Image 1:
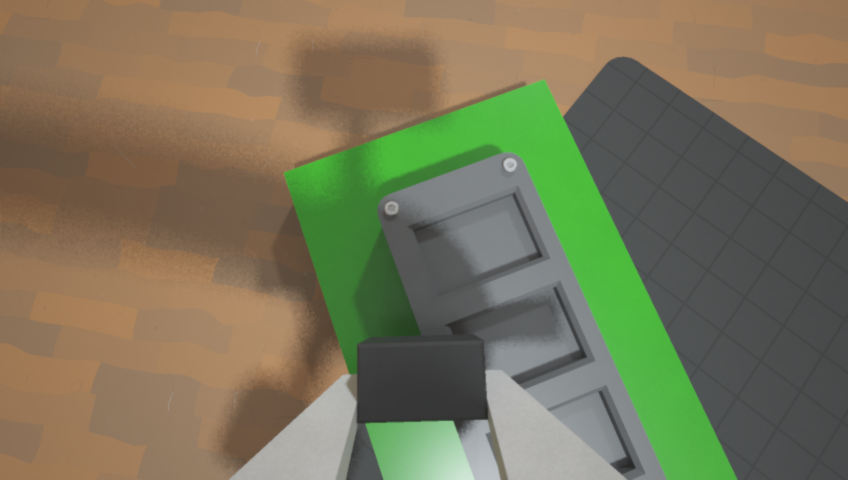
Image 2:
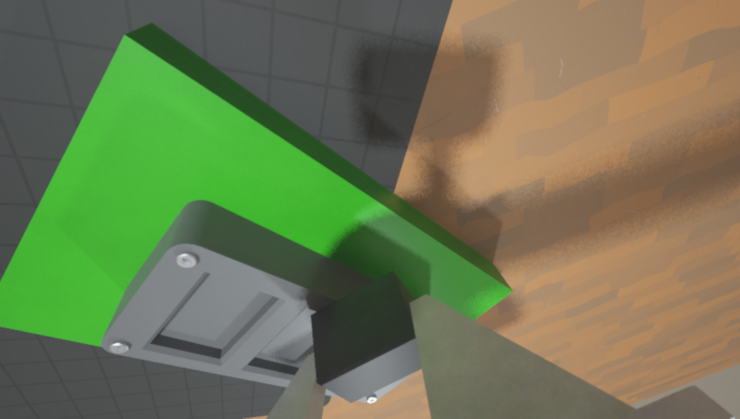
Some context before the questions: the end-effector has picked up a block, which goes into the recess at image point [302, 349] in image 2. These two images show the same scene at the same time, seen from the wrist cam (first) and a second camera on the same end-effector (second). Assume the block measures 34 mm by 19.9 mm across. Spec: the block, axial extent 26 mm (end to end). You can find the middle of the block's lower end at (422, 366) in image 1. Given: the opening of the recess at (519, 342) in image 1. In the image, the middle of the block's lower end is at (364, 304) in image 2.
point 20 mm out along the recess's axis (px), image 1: (535, 349)
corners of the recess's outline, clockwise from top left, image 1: (450, 327), (557, 286), (589, 358), (478, 402)
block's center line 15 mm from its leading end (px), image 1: (422, 374)
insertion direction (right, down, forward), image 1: [0.01, 0.18, 0.98]
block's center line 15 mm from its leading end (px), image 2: (373, 340)
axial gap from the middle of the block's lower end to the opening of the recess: 0.2 mm
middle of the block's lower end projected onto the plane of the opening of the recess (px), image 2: (363, 304)
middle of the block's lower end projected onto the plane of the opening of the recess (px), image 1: (422, 366)
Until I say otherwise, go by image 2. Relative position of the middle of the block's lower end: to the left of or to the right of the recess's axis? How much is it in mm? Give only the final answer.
right, 25.5 mm
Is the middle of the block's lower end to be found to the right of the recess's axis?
yes
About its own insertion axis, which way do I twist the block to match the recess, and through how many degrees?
Counterclockwise, through 19 degrees.
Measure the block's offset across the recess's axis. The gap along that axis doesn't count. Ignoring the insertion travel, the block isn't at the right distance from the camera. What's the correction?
Move it farther from the camera.
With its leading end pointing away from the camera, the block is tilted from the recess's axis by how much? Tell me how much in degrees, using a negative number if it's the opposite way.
0
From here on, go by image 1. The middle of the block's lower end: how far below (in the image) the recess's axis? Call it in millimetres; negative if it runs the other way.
7.5
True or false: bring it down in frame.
False
